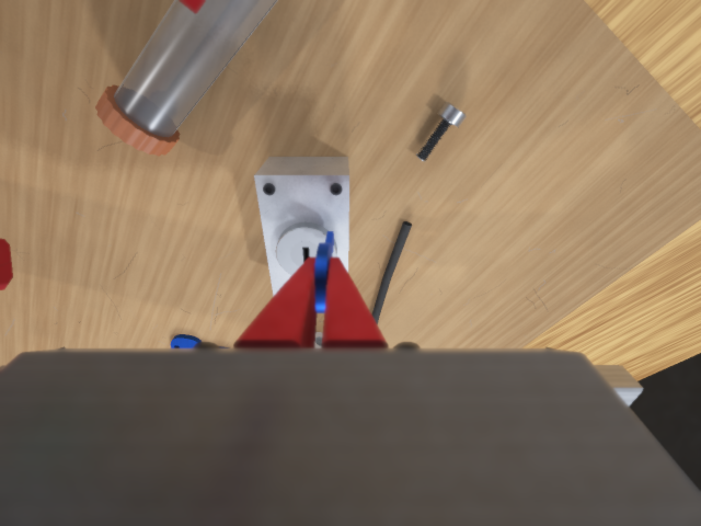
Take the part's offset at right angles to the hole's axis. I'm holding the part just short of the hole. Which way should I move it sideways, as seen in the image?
Left.
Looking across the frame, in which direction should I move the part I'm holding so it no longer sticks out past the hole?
To the left.
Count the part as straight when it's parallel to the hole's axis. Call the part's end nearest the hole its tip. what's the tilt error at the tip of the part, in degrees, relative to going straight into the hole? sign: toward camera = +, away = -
-5°
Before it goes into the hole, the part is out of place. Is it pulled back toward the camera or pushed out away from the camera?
Pulled back
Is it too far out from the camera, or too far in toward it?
Too far in toward the camera, 11.8 mm.
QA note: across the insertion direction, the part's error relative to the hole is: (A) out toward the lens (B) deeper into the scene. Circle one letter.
A
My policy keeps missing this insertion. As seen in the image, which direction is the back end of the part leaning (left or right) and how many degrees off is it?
Left, 3 degrees
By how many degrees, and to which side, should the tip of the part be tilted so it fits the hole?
3° to the left
